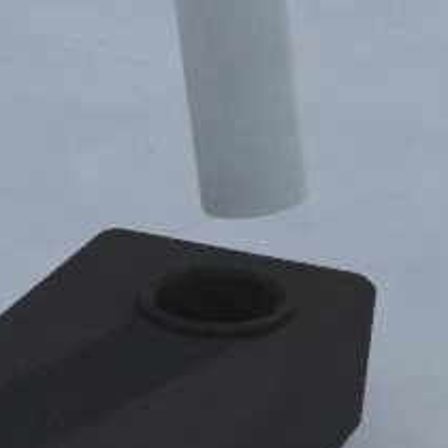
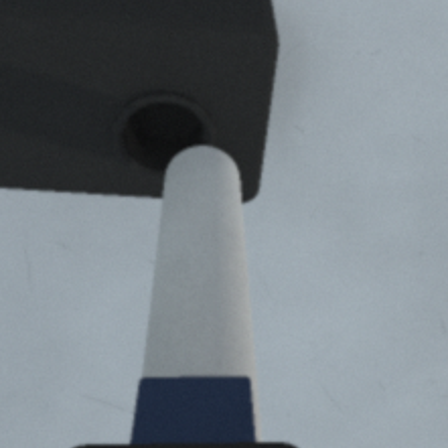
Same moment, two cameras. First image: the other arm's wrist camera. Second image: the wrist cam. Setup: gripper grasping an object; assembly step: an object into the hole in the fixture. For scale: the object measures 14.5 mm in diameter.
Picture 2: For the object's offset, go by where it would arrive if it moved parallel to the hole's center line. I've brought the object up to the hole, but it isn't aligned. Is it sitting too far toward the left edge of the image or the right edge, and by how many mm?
The right edge, 7.9 mm

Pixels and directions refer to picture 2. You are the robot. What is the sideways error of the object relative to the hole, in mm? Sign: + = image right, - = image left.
+7.9 mm

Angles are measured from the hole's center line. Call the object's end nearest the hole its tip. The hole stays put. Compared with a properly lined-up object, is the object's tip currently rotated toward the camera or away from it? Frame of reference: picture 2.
The tip is rotated 11° away from the camera.

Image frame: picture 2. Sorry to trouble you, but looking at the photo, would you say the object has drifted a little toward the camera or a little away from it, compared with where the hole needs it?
away

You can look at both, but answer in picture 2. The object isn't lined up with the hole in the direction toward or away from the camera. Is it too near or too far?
Too far
